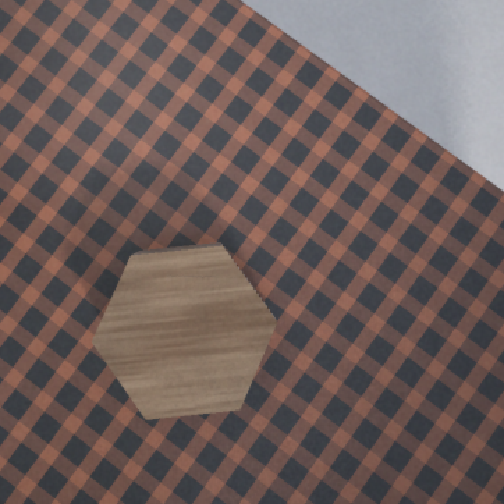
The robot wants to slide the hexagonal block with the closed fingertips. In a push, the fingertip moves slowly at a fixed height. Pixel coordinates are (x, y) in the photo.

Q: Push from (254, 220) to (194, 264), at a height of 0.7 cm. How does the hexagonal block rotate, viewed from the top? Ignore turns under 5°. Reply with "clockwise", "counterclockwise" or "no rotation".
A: counterclockwise

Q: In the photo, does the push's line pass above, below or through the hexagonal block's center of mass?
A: Above it

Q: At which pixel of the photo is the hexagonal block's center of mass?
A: (186, 324)

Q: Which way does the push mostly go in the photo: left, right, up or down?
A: left
